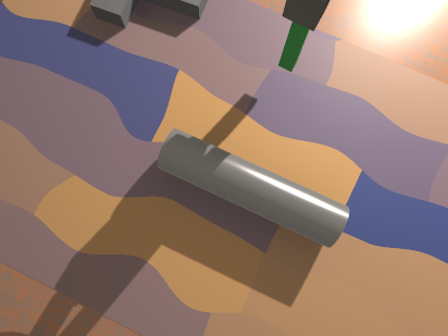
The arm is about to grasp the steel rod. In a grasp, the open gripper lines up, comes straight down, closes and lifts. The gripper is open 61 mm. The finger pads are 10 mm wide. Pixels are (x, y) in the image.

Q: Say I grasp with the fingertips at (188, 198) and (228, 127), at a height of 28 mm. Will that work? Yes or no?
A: No
